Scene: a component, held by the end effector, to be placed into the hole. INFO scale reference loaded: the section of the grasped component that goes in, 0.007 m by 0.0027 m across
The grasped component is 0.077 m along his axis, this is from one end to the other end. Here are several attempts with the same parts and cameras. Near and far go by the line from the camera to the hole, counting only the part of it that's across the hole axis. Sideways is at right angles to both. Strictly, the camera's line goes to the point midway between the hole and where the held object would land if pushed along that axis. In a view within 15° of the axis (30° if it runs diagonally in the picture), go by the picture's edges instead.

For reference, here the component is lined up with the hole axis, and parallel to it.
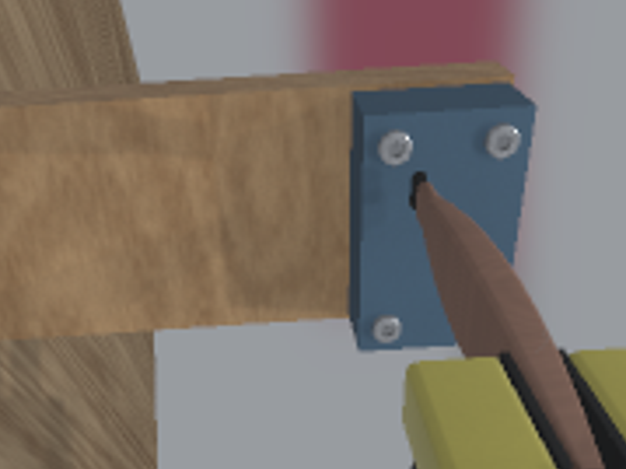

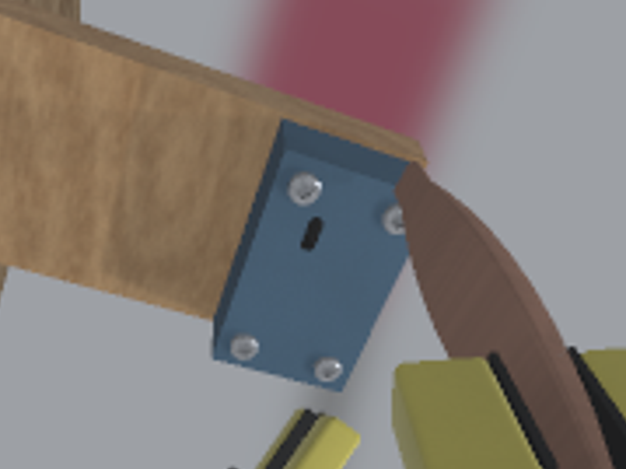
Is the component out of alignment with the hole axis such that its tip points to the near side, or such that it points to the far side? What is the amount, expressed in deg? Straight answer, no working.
2° to the near side
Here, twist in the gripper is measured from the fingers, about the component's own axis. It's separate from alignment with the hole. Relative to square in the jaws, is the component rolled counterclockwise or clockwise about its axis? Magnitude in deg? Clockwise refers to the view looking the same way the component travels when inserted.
27° clockwise
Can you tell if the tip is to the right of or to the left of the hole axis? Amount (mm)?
18.9 mm right
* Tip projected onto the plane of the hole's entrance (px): (401, 165)
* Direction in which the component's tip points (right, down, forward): [-0.10, -0.65, 0.76]
